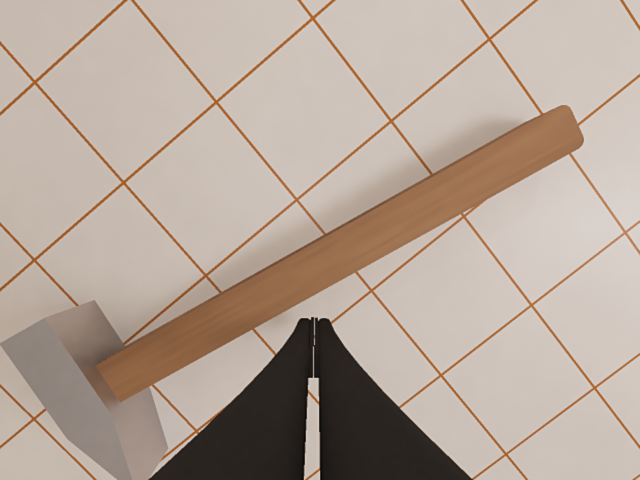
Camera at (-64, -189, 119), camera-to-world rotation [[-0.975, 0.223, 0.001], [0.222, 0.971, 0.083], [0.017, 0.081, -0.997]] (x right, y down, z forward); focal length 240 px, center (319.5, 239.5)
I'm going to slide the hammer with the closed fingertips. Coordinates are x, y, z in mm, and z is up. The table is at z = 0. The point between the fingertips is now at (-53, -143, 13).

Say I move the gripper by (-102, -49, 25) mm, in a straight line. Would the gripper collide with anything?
No

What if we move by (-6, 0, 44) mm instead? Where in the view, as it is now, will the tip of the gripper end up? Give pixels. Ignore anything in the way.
(334, 391)

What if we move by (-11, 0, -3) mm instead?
(337, 318)

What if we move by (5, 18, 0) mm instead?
(311, 365)

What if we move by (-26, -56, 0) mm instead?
(344, 191)
